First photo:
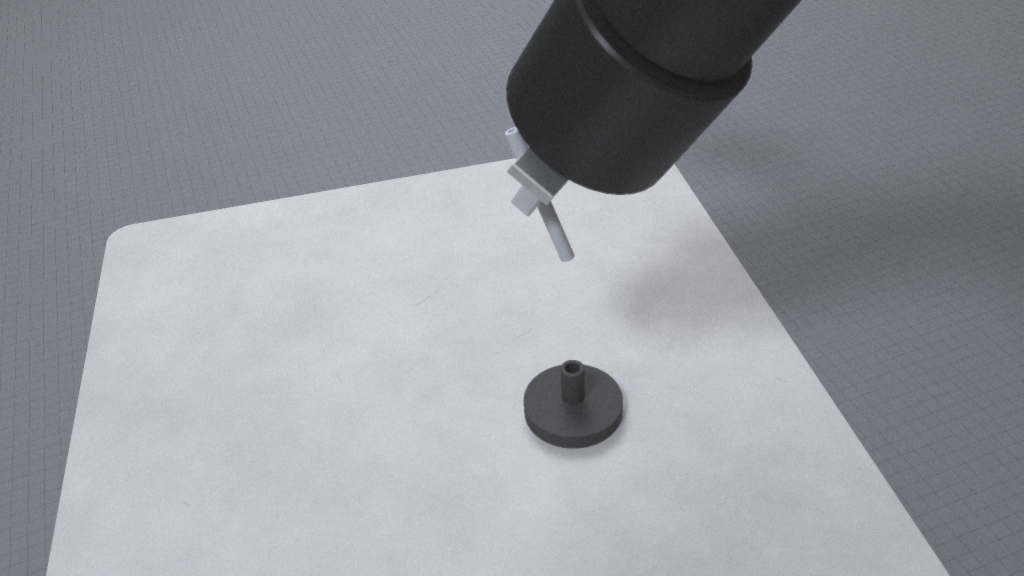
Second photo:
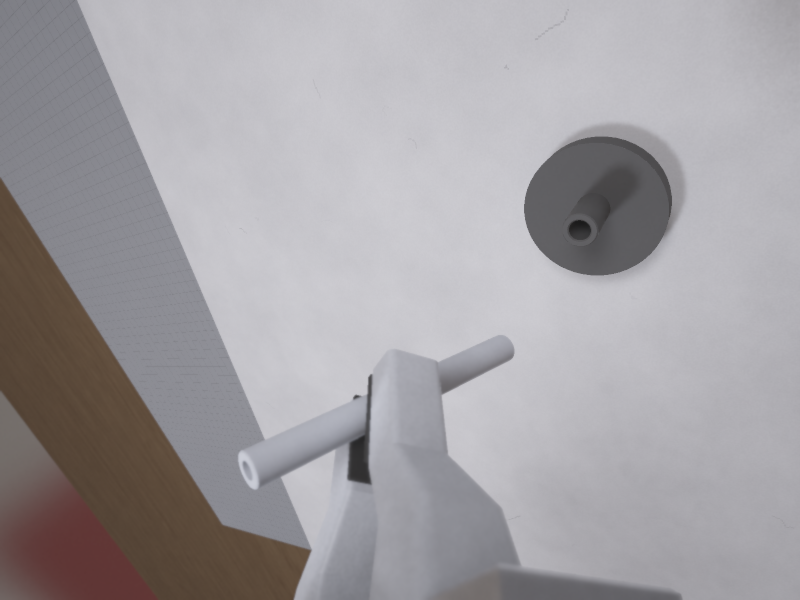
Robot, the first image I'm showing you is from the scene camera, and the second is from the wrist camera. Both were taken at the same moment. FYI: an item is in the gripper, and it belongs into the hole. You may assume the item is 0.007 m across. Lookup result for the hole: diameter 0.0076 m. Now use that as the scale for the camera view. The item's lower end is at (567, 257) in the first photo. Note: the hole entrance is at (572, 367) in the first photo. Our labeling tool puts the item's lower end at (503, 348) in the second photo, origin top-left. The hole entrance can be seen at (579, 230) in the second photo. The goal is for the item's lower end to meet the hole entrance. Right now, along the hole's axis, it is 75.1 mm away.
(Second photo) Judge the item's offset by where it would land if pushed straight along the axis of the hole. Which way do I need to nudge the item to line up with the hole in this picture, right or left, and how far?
Right, 1.2 mm
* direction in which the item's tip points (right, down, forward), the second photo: [0.74, -0.25, 0.62]
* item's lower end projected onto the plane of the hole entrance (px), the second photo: (575, 233)
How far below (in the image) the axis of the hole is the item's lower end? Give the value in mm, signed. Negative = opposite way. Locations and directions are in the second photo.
1.2
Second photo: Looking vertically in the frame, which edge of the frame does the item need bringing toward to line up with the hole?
The top edge
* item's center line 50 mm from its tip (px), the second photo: (341, 425)
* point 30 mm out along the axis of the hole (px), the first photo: (571, 325)
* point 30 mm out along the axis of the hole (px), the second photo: (556, 267)
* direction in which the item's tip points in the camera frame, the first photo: [0.39, 0.79, 0.47]
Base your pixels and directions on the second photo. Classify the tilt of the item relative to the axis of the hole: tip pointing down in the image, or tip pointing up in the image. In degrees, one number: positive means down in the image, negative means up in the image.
8.1
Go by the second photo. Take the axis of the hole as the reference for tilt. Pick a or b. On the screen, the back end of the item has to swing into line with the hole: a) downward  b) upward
a
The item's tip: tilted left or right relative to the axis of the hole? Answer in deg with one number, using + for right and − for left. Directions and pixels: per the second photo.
19.4
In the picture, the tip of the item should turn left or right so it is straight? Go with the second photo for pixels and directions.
left
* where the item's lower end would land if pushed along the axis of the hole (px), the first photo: (570, 369)
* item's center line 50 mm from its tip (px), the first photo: (528, 168)
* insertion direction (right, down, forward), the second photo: [0.48, -0.49, 0.73]
